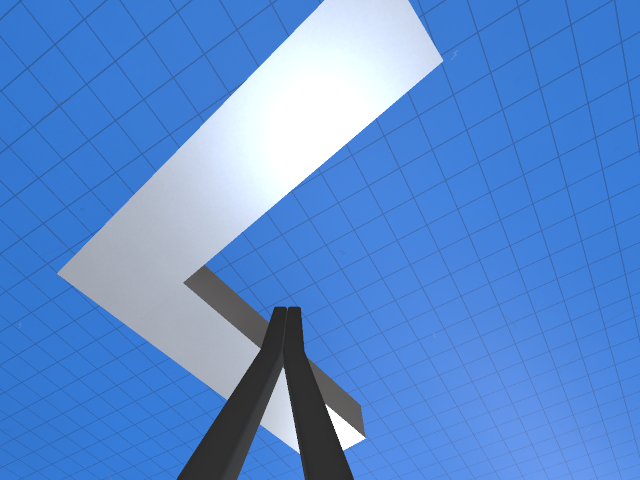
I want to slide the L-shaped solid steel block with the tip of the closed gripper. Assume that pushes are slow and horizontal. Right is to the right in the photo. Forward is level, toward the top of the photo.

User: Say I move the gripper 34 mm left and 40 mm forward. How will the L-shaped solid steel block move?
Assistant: It slides along with almost no turn.

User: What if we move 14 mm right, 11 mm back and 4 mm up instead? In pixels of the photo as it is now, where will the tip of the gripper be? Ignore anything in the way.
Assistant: (326, 348)

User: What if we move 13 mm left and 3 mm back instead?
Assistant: (252, 324)
